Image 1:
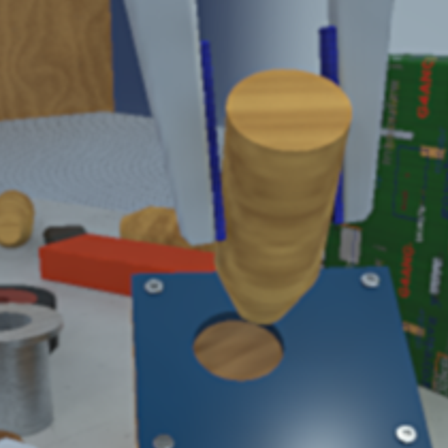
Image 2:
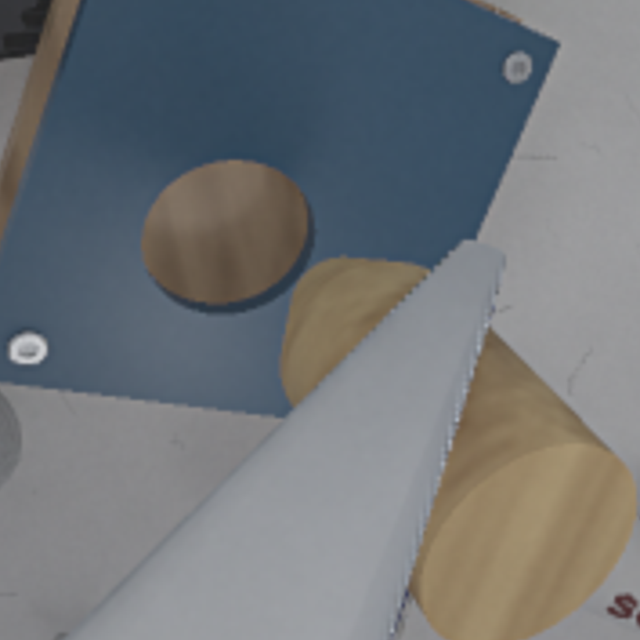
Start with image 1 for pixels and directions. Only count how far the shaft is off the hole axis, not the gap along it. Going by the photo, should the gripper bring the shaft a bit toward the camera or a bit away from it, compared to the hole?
A bit away from the camera, 6 mm.
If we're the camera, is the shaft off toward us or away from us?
toward us
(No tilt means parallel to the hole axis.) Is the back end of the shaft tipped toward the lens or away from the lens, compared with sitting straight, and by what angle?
Toward the lens, 1.9°
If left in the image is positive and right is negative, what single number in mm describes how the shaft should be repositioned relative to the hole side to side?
+4 mm
